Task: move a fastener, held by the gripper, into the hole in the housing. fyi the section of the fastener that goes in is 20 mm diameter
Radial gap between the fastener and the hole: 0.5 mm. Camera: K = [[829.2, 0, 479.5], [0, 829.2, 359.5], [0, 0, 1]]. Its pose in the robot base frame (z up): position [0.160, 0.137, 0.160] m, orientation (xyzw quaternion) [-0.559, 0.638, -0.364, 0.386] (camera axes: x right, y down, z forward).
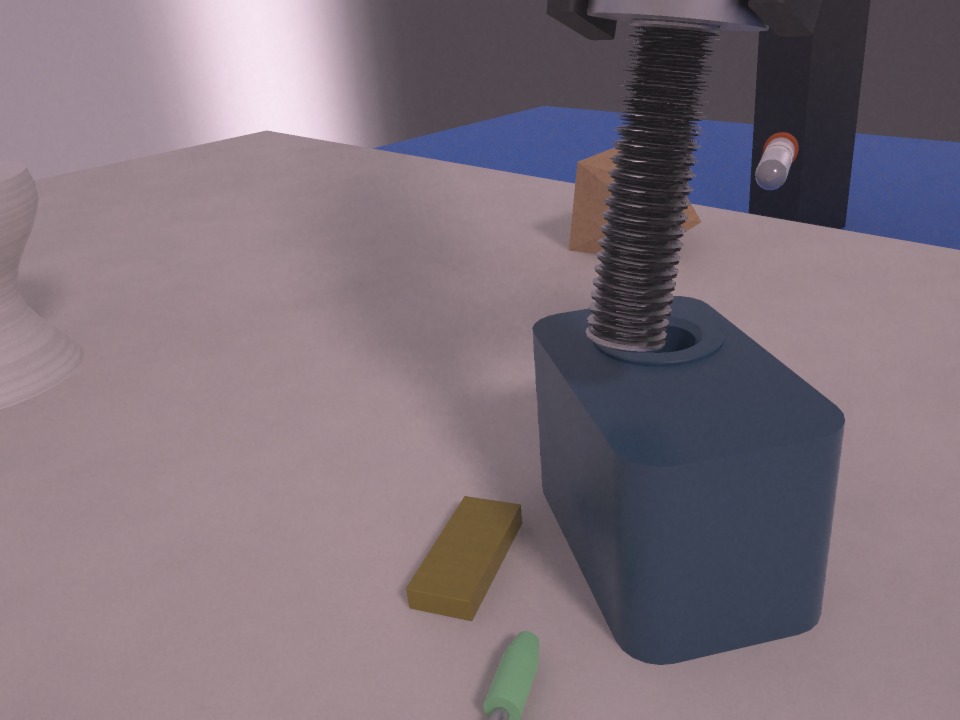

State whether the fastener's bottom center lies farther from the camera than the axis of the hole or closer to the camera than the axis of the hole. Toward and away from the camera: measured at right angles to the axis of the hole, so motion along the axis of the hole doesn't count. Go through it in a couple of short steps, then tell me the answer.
Bottom at (624, 339), hole at (657, 333)
Gap along the axis ≈ 13.7 mm
Pushed straight in, it lands at (625, 389)
Its miss has a component of 55.7 px closer to the camera
Scale that way ≈ 1.67 px/mm
Offset = 55.7 / 1.67 = 33.4 mm
Final answer: closer
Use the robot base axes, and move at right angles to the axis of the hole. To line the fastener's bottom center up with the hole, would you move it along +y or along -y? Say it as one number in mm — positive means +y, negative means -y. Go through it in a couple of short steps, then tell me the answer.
Move right ≈ 8.4 mm, along [-0.25, -0.97, 0.00]
Move farther from the camera ≈ 33.4 mm, along [0.97, -0.25, 0.00]
y: 8.4 × -0.97 + 33.4 × -0.25 = -16.5 mm
Final answer: -16.5
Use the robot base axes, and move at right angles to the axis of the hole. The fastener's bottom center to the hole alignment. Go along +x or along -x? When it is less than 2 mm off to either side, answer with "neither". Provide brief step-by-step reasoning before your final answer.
Move right ≈ 8.4 mm, along [-0.25, -0.97, 0.00]
Move farther from the camera ≈ 33.4 mm, along [0.97, -0.25, 0.00]
x: 8.4 × -0.25 + 33.4 × 0.97 = 30.3 mm
Final answer: +x
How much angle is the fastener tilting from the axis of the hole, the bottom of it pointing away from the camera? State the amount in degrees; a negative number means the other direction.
-7
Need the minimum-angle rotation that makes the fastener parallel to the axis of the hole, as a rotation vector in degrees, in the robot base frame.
[-11, -5, 0]
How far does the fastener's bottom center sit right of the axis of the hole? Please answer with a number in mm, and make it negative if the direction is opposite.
-8.4
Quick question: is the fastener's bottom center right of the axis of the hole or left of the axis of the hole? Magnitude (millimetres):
left, 8.4 mm
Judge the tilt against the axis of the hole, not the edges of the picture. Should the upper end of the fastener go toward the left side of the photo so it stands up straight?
Yes
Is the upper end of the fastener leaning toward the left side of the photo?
No
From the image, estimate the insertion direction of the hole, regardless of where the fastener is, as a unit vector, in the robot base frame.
[0.00, 0.00, -1.00]
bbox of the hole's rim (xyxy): [620, 318, 695, 349]
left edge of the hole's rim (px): (620, 333)
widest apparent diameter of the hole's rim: 76 px
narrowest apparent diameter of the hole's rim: 31 px
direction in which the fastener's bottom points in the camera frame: [-0.09, 0.93, 0.35]
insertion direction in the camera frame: [0.09, 0.90, 0.44]
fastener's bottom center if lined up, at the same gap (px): (658, 288)
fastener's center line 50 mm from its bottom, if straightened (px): (622, 130)
